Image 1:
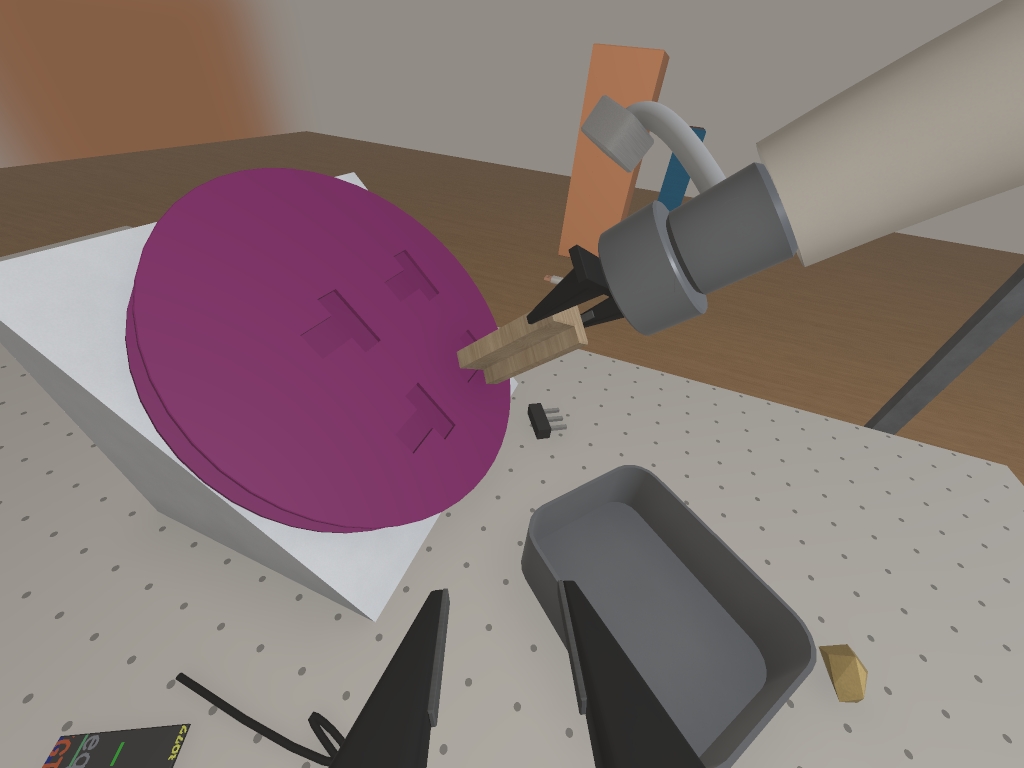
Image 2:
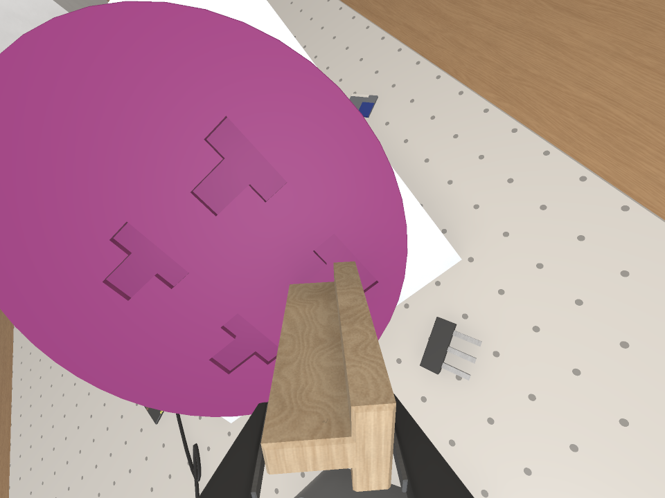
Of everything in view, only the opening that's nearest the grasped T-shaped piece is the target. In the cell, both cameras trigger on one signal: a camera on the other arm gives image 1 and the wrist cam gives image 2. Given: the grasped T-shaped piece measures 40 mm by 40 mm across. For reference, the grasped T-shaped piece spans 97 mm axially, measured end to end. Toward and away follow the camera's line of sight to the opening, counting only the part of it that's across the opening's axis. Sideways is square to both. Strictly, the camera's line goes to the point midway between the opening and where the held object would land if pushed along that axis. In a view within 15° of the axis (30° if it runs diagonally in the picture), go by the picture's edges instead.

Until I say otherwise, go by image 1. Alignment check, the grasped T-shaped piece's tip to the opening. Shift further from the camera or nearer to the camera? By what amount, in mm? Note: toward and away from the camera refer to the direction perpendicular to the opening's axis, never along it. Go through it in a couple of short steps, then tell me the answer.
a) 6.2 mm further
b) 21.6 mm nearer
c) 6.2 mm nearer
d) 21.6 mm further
Image 1: tip at (474, 362), opening at (472, 360)
Image 2: tip at (323, 291), opening at (330, 279)
Let g be the gap along the axis, d the offset away from image 1's camera, and s the offset downward in image 1
s ≈ 1.9 mm
In image 1 it looks 1.0 mm out along the axis: 0.75 g + 0.66 d = 1.0
In image 2 it looks -5.0 mm across the axis (right is positive): 0.92 d + 0.38 s = -5.0
Solving: g = 6.8 mm, d = -6.2 mm
=> a

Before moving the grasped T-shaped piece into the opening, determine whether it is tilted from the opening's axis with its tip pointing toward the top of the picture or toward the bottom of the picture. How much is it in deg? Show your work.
Tip at (474, 362)
50 mm back along its center line: (518, 340)
If it were straight, that would be at (517, 339)
The difference has a component of 1.3 px toward the bottom of the picture
At about 1.29 px/mm, that's 1.3 / 1.29 = 1.0 mm
Its tail end leans asin(1.0 / 50) = 1° that way, so its tip points toward the top of the picture
=> Up, 1°

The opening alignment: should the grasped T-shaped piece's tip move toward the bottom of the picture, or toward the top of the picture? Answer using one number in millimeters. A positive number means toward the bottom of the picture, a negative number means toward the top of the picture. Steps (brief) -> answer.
Tip at (474, 362), opening at (472, 360)
Gap along the axis ≈ 6.8 mm
Pushed straight in, it lands at (469, 364)
Its miss has a component of 2.2 px toward the bottom of the picture
Scale that way ≈ 1.15 px/mm
Offset = 2.2 / 1.15 = 1.9 mm
=> -1.9

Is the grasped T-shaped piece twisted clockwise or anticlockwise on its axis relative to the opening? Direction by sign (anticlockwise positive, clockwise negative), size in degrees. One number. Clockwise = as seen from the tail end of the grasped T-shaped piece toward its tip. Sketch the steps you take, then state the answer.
Across its tip, its midline runs from (470, 341) to (479, 382)
Matched to the opening, that would run from (461, 344) to (487, 378)
So it's rolled about 38° clockwise
=> -38

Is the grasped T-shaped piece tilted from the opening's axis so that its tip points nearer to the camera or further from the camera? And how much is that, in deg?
0°

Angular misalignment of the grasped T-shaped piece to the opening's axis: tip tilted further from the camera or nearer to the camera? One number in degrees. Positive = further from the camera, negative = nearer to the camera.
0
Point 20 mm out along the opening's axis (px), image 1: (488, 352)
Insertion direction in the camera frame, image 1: [-0.72, 0.32, 0.61]
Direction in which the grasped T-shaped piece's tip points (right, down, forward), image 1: [-0.74, 0.31, 0.60]
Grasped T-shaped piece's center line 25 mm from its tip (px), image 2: (324, 315)
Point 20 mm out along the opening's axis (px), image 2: (331, 296)
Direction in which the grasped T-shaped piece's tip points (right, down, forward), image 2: [-0.05, -0.39, 0.92]
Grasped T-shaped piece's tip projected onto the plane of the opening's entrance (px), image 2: (323, 286)

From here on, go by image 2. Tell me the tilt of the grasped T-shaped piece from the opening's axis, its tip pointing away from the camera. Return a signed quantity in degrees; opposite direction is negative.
-1

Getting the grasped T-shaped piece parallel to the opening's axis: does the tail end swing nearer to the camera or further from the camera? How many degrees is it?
Nearer, 1°

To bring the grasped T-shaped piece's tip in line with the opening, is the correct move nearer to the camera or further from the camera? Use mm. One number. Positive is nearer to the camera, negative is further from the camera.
4.2
